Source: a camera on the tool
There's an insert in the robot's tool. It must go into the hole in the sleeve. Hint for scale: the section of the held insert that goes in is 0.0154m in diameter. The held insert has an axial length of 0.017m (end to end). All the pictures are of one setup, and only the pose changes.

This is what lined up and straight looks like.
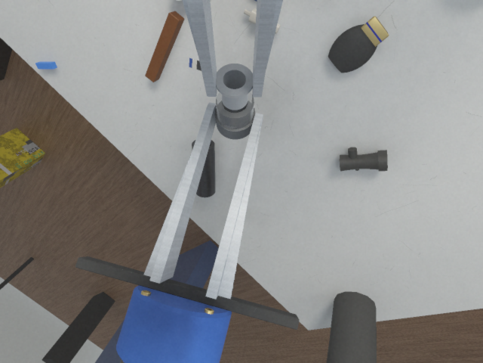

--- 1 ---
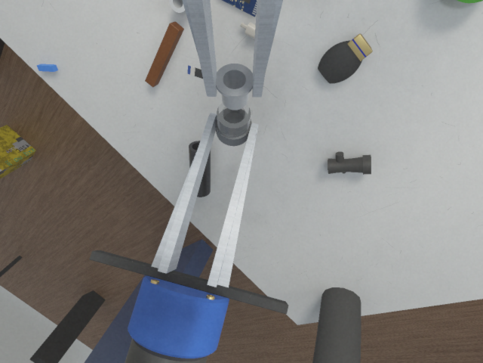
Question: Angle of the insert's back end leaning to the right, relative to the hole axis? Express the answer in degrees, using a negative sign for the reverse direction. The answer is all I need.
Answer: -2
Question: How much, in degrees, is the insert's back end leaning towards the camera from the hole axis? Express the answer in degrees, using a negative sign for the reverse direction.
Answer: 0
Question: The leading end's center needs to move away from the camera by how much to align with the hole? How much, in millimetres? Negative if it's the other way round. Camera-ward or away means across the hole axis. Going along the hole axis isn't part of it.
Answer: 5.4
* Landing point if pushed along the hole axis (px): (234, 120)
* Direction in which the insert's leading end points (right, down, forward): [-0.01, 0.32, 0.95]

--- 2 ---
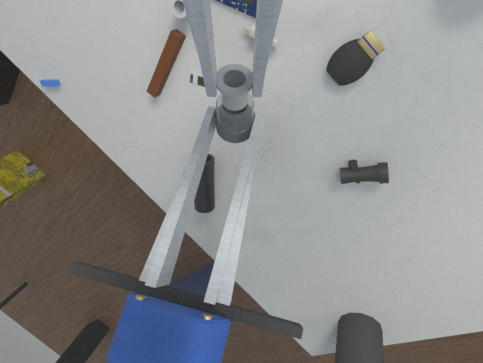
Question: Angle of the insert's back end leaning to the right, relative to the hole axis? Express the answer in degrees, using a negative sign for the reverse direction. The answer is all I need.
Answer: 0
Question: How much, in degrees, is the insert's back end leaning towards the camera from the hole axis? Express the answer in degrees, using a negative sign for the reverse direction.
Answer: 0
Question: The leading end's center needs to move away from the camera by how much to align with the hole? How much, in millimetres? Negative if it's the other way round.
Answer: 0.0
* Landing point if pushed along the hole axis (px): (234, 103)
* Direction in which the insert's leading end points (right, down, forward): [-0.01, 0.40, 0.92]

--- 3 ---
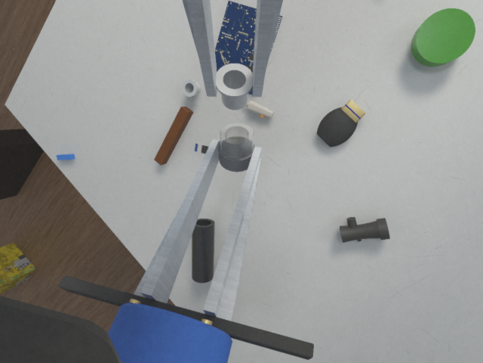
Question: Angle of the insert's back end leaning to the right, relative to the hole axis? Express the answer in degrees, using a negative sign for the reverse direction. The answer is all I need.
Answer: 0
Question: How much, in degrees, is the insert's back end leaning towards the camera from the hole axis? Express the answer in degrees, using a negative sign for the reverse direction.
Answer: 24
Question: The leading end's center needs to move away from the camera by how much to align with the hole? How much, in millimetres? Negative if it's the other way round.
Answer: 5.2
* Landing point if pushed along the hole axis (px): (235, 138)
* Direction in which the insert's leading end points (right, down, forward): [-0.01, 0.32, 0.95]

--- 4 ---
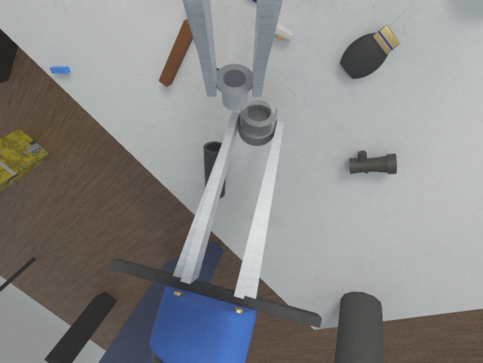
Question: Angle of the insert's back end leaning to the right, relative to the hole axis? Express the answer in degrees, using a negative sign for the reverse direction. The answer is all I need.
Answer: 0
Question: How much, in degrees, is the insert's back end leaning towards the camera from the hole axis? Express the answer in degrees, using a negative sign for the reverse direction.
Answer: -5
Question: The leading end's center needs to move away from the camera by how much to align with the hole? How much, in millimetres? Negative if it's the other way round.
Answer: 1.2
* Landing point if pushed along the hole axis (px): (235, 111)
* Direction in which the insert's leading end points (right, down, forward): [-0.01, 0.41, 0.91]

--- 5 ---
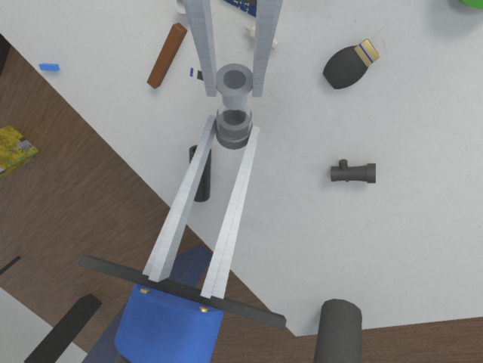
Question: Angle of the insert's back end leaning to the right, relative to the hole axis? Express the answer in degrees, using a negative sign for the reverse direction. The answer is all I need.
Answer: -2
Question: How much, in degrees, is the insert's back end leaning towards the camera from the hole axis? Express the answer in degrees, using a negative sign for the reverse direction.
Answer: 1
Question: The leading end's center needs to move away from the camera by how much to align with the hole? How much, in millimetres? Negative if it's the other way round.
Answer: 0.0
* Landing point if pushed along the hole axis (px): (234, 114)
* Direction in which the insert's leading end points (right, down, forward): [-0.01, 0.32, 0.95]

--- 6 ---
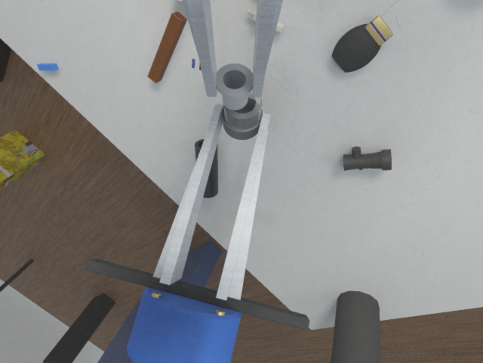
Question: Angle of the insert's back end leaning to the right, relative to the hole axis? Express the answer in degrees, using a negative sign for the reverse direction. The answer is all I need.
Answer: 0
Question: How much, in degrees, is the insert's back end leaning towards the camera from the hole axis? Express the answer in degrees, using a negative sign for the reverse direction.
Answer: 0
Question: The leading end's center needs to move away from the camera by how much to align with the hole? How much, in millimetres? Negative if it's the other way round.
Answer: -0.5
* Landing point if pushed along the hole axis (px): (234, 101)
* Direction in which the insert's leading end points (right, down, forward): [-0.01, 0.32, 0.95]
